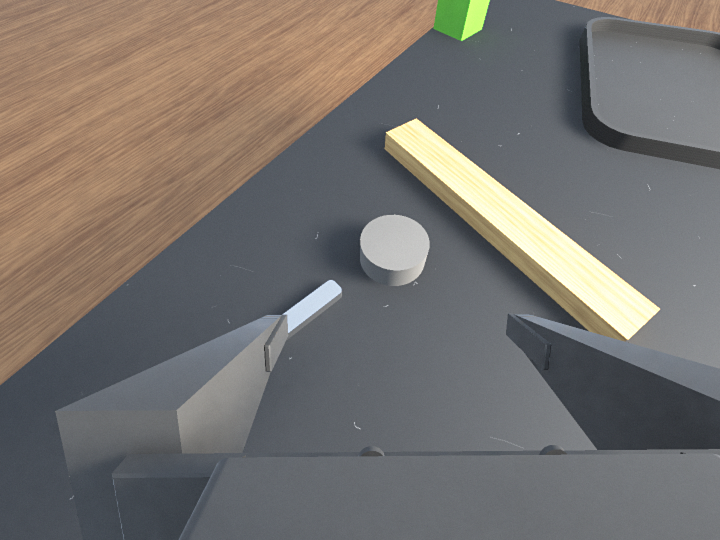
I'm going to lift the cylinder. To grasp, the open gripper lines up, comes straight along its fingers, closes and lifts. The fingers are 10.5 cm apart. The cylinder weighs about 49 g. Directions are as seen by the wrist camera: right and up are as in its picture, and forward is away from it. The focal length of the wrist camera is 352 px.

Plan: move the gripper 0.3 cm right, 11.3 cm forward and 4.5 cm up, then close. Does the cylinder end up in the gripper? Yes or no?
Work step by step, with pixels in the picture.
Open fingertips: (320, 246) and (451, 246)
Their height above the table: 1.7 cm
Way in: clear.
The fingers overlap it by 1.5 cm from their tips.
Width at the pads: 5.3 cm
Once gripped, the pads press on it head-on.
Weight: about 49 g
Center of mass: (393, 249)
The pads can hold that.
Answer: Yes
